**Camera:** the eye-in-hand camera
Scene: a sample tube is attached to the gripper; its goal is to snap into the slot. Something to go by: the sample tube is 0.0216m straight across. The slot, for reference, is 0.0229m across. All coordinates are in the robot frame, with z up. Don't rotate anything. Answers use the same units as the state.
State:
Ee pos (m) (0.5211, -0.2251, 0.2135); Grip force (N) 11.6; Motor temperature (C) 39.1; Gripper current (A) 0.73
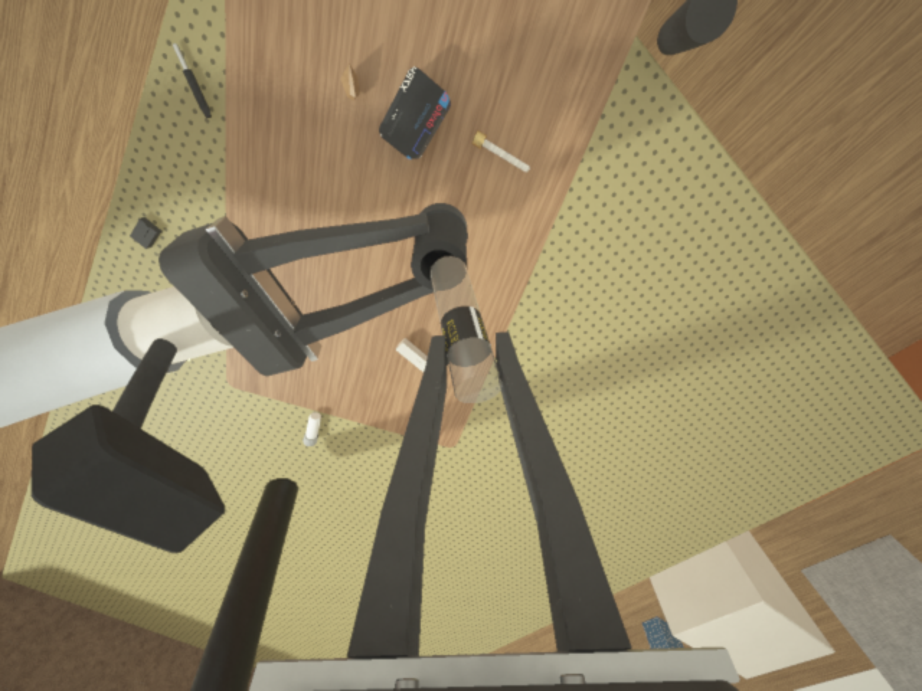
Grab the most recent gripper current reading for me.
0.73 A
